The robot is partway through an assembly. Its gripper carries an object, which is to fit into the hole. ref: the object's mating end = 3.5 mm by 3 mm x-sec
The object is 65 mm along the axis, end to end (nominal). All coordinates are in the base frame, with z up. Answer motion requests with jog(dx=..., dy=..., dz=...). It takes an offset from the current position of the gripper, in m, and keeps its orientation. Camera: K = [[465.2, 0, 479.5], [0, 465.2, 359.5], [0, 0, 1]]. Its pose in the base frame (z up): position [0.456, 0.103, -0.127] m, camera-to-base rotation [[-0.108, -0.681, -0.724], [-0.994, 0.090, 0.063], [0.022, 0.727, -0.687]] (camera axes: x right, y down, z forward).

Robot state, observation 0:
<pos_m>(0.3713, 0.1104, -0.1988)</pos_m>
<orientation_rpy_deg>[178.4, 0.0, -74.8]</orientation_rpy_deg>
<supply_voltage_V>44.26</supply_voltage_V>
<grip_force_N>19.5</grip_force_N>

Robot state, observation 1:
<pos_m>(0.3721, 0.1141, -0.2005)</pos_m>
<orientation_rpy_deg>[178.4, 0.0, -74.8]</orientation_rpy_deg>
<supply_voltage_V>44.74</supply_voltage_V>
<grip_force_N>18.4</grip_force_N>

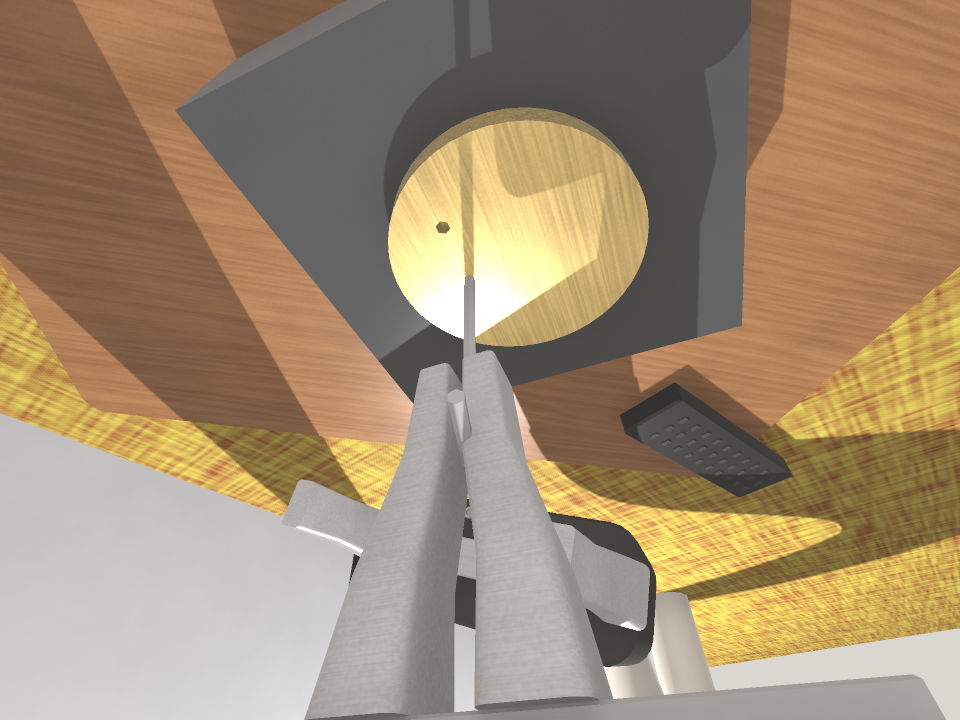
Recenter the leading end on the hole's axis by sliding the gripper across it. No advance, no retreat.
jog(dx=0.0177, dy=0.0053, dz=0.0000)
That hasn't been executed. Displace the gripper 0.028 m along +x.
jog(dx=0.0280, dy=0.0000, dz=0.0000)
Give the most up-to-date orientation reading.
[178.4, 0.0, -74.8]
